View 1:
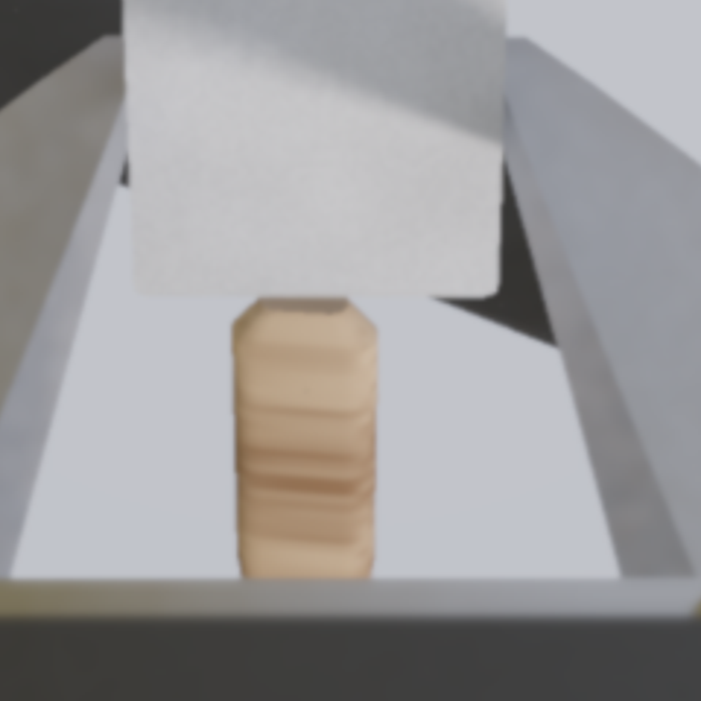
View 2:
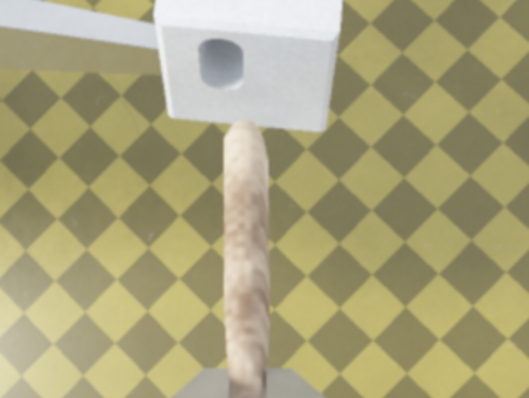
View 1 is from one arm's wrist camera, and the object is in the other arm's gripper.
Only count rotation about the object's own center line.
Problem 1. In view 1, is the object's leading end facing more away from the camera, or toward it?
Toward
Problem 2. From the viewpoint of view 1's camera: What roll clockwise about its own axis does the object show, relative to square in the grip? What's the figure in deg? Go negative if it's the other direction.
6.5
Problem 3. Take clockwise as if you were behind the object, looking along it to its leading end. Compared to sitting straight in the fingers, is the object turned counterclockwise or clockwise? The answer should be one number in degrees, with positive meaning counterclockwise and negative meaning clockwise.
6.5
